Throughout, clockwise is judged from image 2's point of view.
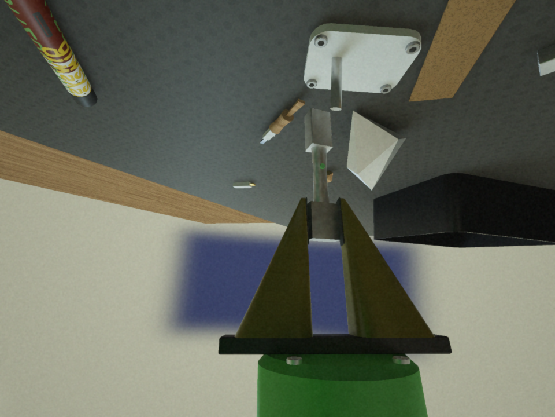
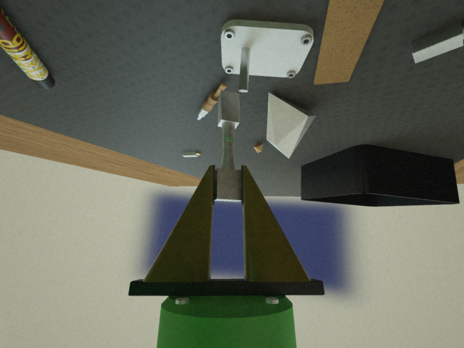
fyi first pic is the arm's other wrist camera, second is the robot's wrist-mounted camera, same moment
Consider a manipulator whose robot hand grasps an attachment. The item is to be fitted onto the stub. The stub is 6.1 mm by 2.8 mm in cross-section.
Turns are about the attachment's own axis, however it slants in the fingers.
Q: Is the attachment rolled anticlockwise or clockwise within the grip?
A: Clockwise
